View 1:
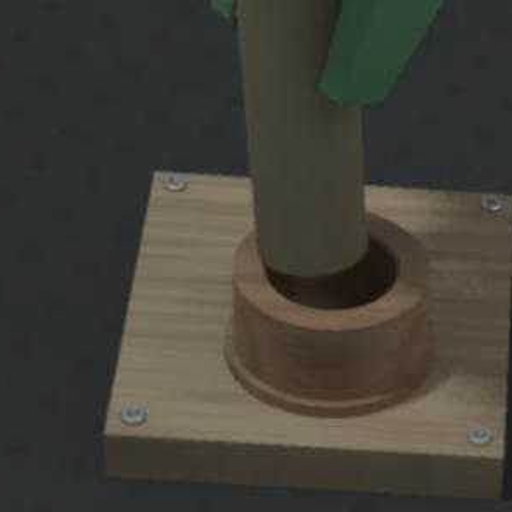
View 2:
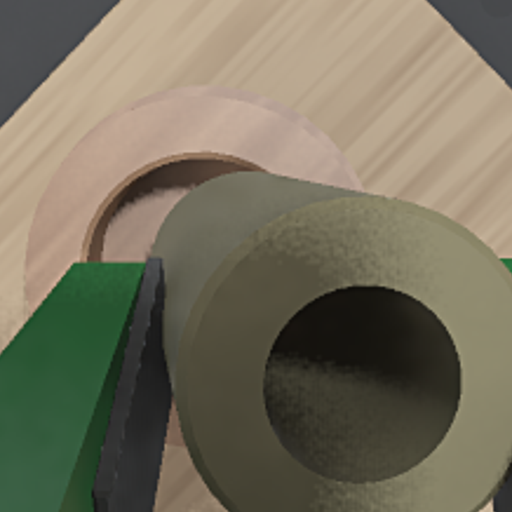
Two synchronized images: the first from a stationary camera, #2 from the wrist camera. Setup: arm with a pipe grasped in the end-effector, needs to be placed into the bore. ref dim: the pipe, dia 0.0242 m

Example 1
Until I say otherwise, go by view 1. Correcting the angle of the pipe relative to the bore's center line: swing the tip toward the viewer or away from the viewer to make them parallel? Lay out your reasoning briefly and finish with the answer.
If it were straight, the pipe would be seen about 52° from end-on
It's seen about 56° from end-on
Its tail end leans 56 - 52 = 4° away from the viewer, so its tip points toward the viewer
=> away
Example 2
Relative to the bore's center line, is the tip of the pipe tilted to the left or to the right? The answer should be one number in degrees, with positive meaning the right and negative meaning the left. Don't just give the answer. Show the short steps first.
Tip at (312, 245)
50 mm back along its center line: (298, 45)
If it were straight, that would be at (314, 54)
The difference has a component of 15.9 px to the left
At about 4.85 px/mm, that's 15.9 / 4.85 = 3.3 mm
Its tail end leans asin(3.3 / 50) = 4° that way, so its tip points to the right
=> +4
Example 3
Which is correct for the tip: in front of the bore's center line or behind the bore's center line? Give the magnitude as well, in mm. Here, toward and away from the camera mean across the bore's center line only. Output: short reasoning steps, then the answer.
Tip at (312, 245), bore at (331, 267)
Gap along the axis ≈ 3.0 mm
Pushed straight in, it lands at (312, 255)
Its miss has a component of 11.0 px away from the viewer
Scale that way ≈ 2.83 px/mm
Offset = 11.0 / 2.83 = 3.9 mm
=> behind, 3.9 mm
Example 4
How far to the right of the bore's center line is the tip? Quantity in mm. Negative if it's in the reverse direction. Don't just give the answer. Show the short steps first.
Tip at (312, 245), bore at (331, 267)
Gap along the axis ≈ 3.0 mm
Pushed straight in, it lands at (312, 255)
Its miss has a component of 20.0 px to the left
Scale that way ≈ 4.59 px/mm
Offset = 20.0 / 4.59 = 4.4 mm
=> -4.4
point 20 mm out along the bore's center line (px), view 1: (333, 193)
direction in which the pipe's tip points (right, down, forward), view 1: [-0.03, 0.77, 0.63]
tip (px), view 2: (250, 272)
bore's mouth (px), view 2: (202, 276)
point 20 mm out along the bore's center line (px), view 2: (196, 296)
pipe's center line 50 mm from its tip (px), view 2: (310, 332)
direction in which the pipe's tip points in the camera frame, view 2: [-0.14, -0.17, 0.98]
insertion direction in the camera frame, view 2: [-0.04, -0.17, 0.98]
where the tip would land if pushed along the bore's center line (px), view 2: (250, 270)
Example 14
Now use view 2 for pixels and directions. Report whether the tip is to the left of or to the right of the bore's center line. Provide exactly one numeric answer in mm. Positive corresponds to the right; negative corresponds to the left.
+5.8
